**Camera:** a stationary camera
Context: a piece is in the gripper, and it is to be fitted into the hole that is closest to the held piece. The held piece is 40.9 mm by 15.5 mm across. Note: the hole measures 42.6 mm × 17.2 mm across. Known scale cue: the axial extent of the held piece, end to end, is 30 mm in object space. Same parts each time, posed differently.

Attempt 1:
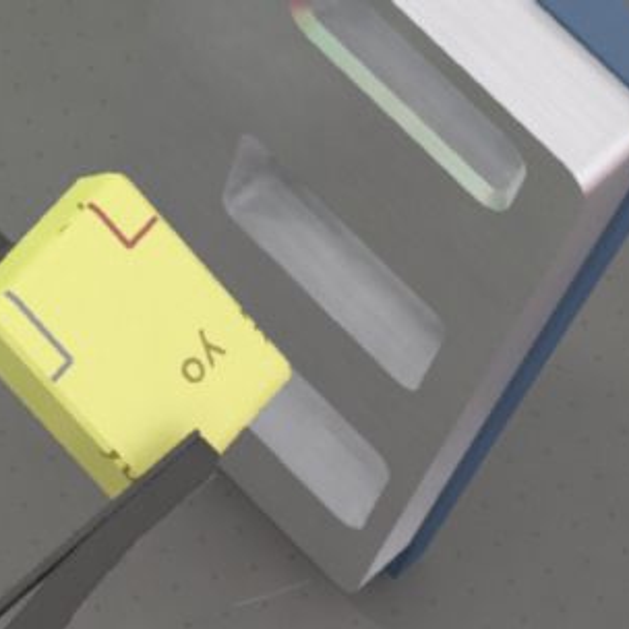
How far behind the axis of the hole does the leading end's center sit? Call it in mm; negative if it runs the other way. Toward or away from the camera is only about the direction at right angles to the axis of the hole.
3.0
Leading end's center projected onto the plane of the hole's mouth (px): x=399, y=93

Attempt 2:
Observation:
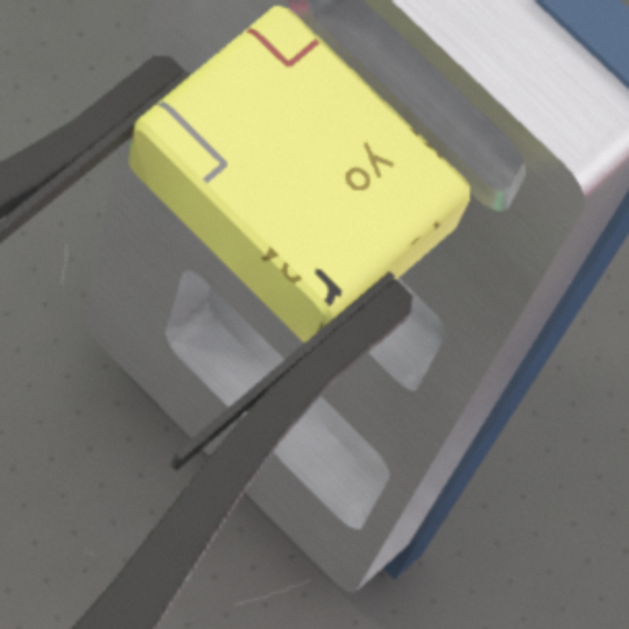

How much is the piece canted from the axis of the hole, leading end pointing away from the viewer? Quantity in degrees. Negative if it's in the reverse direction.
0

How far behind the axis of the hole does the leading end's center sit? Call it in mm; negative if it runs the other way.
0.0
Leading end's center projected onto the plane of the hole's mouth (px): x=403, y=84
